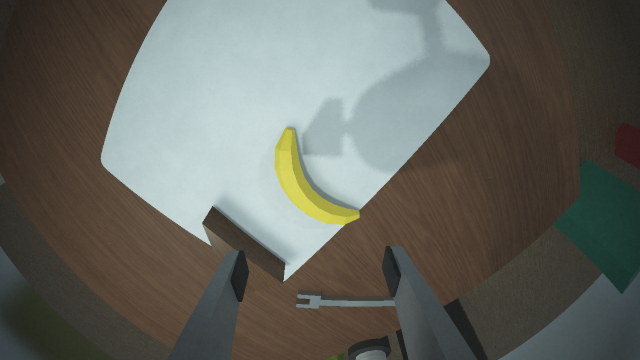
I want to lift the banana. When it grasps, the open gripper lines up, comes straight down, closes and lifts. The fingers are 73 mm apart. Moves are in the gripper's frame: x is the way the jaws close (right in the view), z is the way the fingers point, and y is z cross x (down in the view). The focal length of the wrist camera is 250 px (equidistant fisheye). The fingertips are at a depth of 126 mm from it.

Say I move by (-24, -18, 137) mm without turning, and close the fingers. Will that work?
Yes.

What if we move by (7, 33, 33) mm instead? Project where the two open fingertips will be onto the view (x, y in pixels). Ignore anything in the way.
(273, 262) and (376, 258)

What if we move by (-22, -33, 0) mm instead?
(193, 209) and (345, 207)
